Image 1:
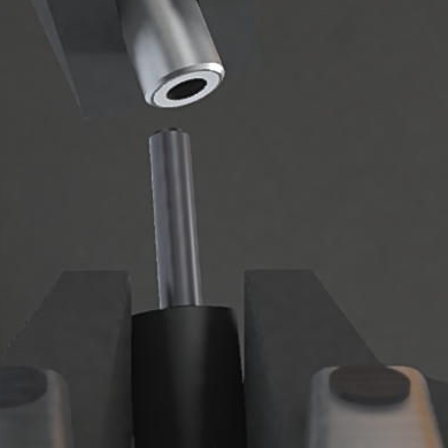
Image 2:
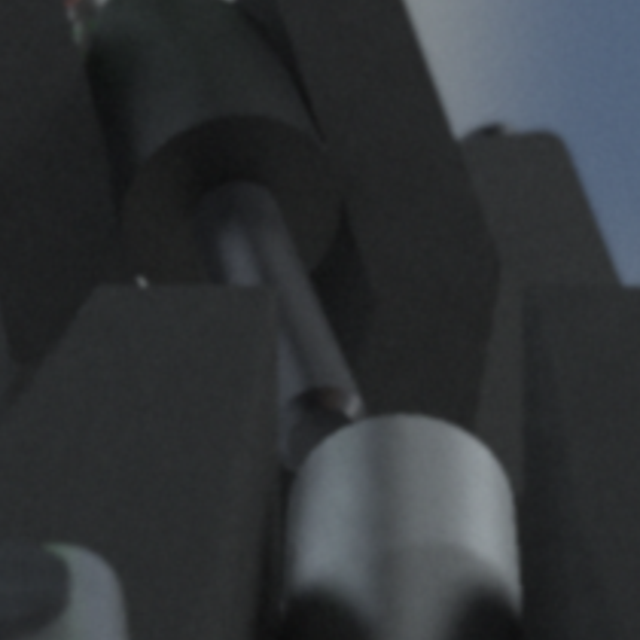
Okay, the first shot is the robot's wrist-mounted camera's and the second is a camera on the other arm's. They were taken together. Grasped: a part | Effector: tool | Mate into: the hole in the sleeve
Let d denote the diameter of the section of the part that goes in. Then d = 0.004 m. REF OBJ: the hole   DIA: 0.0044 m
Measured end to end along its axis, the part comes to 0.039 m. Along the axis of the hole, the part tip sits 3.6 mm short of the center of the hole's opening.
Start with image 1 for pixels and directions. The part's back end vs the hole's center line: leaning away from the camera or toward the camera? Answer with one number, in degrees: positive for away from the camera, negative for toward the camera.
1
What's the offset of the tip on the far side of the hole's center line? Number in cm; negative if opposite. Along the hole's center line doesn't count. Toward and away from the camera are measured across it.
0.04
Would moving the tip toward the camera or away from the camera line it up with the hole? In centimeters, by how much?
toward, 0.04 cm
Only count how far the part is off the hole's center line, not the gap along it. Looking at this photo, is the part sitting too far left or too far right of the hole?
It's sitting too far left.
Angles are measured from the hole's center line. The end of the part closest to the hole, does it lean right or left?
It leans right.
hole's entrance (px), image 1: (186, 89)
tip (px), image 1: (169, 132)
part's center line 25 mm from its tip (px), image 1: (187, 393)
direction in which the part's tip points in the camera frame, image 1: [-0.07, -0.94, 0.34]
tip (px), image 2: (322, 438)
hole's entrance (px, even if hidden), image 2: (400, 507)
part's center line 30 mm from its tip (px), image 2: (185, 97)
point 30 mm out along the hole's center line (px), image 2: (400, 158)
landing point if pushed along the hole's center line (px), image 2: (319, 490)
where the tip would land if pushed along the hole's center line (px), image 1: (157, 101)
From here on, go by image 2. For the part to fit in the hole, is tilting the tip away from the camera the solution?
No
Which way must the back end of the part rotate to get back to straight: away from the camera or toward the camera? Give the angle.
Away from the camera, 2°
